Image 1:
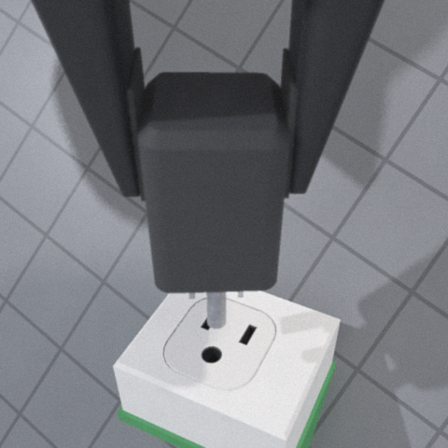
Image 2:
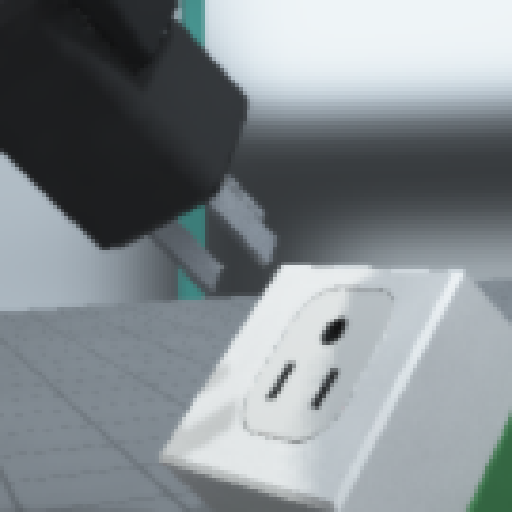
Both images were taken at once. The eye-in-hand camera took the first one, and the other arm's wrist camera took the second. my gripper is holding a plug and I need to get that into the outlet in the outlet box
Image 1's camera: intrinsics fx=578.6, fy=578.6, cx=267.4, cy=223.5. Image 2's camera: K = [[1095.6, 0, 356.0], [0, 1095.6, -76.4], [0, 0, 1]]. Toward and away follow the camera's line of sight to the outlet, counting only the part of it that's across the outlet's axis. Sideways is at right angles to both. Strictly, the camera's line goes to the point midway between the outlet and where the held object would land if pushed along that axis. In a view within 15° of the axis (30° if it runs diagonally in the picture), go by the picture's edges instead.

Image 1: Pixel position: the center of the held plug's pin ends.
[216, 305]
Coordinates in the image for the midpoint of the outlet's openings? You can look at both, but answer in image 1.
[221, 339]
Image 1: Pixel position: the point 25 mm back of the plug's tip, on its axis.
[215, 234]
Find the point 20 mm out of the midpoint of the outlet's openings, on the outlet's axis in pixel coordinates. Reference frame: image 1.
[220, 294]
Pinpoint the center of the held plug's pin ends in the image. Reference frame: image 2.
[249, 246]
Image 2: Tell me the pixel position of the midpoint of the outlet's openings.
[317, 359]
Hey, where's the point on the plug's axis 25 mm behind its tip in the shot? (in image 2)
[156, 150]
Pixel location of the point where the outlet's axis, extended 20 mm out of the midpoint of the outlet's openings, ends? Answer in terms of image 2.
[247, 286]
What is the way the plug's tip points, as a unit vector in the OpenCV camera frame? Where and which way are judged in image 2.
[0.60, 0.74, 0.29]
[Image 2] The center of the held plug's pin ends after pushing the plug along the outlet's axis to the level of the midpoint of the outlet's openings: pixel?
[327, 329]
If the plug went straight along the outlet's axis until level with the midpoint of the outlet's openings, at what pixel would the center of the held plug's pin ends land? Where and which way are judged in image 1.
[217, 357]
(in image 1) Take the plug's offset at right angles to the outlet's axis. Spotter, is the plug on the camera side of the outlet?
Yes
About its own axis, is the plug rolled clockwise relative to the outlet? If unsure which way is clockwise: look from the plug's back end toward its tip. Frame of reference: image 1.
No
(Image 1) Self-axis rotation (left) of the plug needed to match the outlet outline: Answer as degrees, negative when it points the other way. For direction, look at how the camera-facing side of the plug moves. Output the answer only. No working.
28
